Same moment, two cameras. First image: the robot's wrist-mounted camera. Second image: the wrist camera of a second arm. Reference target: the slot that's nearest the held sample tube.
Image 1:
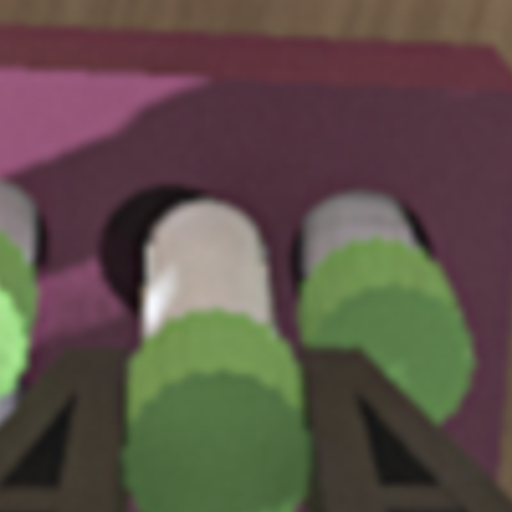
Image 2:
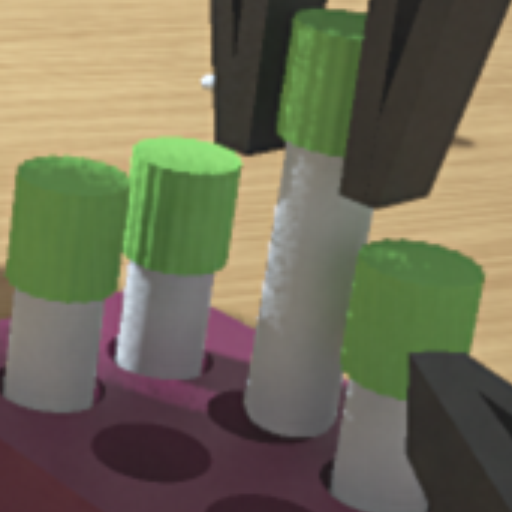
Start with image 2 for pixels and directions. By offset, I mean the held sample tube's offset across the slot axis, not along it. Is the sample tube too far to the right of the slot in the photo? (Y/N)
Y

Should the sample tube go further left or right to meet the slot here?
left

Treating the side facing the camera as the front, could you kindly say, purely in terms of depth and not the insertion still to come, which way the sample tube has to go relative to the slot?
Toward the back

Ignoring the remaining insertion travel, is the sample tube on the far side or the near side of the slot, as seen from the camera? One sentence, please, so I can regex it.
It is on the near side.
